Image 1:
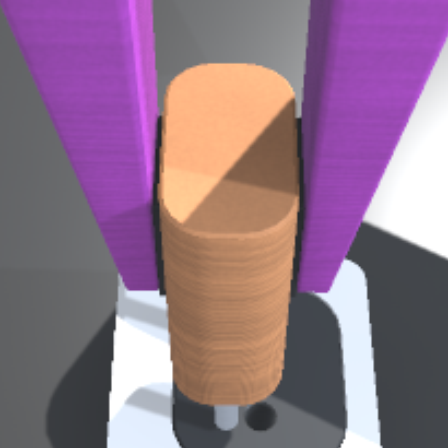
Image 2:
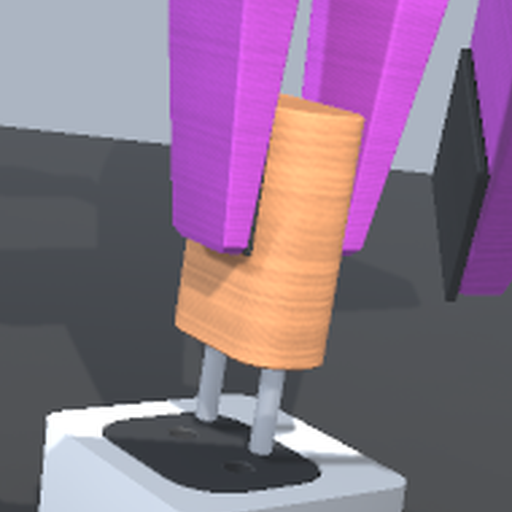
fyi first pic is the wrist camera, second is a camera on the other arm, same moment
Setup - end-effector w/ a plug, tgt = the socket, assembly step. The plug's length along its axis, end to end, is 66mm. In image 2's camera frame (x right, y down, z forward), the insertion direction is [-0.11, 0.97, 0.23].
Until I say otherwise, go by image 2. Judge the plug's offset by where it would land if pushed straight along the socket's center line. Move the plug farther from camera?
No

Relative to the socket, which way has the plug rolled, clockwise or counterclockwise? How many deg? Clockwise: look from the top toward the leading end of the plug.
0°

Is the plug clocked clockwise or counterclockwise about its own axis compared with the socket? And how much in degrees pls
0°

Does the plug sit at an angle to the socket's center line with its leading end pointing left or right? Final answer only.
Left

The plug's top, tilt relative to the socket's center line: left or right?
Right

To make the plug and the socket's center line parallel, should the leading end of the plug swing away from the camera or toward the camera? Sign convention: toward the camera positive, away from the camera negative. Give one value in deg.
-1
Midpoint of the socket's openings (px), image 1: x=259, y=372
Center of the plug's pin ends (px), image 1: x=227, y=376
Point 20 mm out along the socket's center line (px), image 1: x=266, y=317
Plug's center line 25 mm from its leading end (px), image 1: x=227, y=304
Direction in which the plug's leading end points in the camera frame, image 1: [-0.02, 0.57, 0.82]
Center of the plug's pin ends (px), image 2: x=232, y=435
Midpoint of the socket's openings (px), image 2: x=209, y=449
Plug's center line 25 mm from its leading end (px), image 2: x=251, y=311
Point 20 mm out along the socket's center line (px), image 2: x=221, y=349
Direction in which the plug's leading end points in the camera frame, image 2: [-0.15, 0.96, 0.22]
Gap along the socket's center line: 1.6 mm
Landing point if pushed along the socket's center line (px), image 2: x=231, y=442
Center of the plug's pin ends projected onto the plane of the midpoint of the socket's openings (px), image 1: x=226, y=380

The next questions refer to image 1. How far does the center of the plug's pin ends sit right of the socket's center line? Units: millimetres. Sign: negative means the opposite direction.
-6.1

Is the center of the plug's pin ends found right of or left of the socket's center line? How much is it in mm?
Left, 6.1 mm
